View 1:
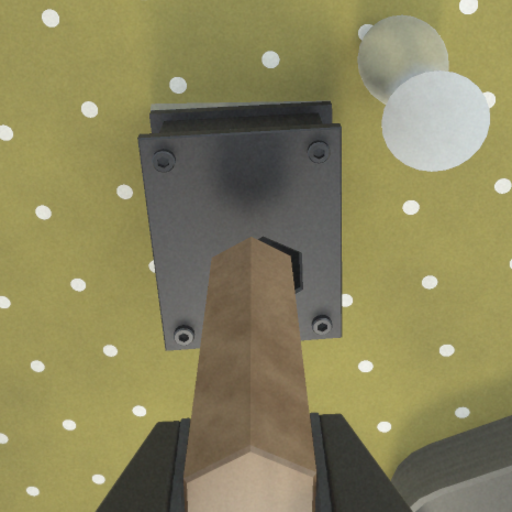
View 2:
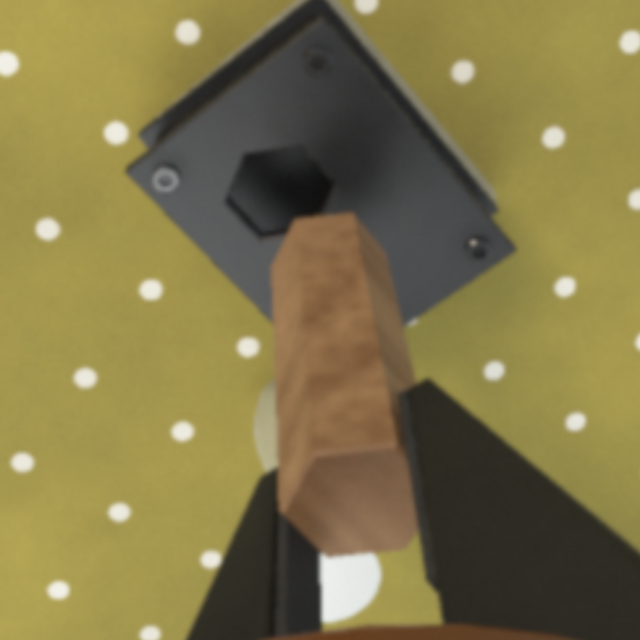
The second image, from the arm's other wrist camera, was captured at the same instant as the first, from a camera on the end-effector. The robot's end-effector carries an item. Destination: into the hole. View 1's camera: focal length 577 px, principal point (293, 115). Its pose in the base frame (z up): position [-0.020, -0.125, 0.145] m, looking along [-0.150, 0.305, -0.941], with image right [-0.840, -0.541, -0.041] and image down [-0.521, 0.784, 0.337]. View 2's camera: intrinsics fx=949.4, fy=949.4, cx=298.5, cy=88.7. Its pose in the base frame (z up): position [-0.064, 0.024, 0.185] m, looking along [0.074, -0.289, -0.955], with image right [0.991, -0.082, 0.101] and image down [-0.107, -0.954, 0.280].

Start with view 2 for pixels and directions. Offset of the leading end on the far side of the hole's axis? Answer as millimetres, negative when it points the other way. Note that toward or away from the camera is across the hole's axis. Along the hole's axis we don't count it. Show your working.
View 2: leading end at (328, 257), hole at (281, 194)
View 1: leading end at (251, 275), hole at (265, 273)
Let g be the gap along the axis, d the offset away from view 2's camera, and s the offset to the right in view 2
s ≈ 8.0 mm
In view 2 it looks 10.9 mm out along the axis: 0.45 g + 0.89 d - 0.04 s = 10.9
In view 1 it looks 0.2 mm out along the axis: 0.57 g - 0.66 d - 0.49 s = 0.2
Solving: g = 13.8 mm, d = 5.6 mm
=> 5.6

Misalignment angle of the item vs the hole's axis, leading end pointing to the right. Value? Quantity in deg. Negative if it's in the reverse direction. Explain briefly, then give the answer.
Leading end at (328, 257)
50 mm back along its center line: (356, 472)
If it were straight, that would be at (345, 462)
The difference has a component of 11.2 px to the right
At about 7.95 px/mm, that's 11.2 / 7.95 = 1.4 mm
Its back end leans asin(1.4 / 50) = 2° that way, so its leading end points to the left
=> -2

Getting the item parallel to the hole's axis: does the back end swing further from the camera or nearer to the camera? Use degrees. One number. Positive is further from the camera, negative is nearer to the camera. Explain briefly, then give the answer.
If it were straight, the item would be seen about 31° from end-on
It's seen about 33° from end-on
Its back end leans 33 - 31 = 2° further from the camera, so its leading end points nearer to the camera
=> -2

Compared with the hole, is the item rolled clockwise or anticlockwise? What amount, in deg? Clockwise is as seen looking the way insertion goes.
3 degrees clockwise
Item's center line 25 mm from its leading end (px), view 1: (251, 352)
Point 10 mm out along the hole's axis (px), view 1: (266, 299)
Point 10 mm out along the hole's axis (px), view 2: (281, 220)
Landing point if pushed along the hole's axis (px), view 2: (325, 219)
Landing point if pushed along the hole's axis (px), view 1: (251, 242)
